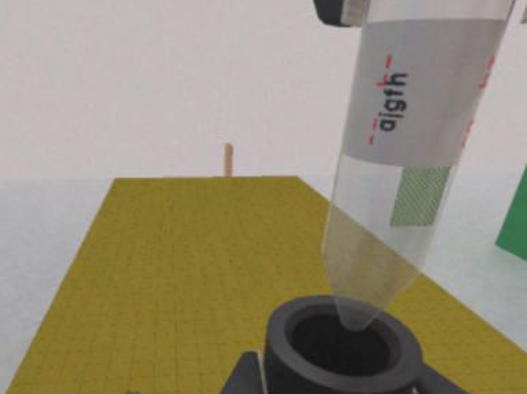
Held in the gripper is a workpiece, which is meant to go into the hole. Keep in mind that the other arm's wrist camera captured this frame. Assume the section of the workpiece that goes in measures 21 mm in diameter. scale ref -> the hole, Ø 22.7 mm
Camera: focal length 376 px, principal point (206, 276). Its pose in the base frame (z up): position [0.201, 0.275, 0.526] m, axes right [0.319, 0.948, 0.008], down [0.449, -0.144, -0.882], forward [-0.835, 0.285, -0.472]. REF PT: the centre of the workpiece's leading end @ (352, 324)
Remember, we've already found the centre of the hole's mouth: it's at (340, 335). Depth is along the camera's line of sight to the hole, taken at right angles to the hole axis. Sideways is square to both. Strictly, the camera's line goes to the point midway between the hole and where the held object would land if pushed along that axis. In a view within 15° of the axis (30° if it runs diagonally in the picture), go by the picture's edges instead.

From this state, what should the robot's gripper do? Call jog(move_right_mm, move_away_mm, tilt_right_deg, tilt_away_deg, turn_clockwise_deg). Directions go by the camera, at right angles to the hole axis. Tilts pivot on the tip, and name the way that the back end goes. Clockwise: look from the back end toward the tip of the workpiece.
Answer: jog(-2.0, -5.5, 0, 0, 0)

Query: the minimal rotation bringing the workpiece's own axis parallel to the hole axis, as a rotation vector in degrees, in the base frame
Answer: [0, 0, 0]

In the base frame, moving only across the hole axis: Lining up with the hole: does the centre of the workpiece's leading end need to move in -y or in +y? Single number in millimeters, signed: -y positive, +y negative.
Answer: 5
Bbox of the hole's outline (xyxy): [292, 308, 392, 369]
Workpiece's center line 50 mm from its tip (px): (409, 104)
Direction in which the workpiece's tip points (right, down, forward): [-0.01, 0.86, 0.51]
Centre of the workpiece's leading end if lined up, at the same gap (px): (341, 335)
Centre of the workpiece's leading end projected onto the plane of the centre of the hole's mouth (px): (352, 325)
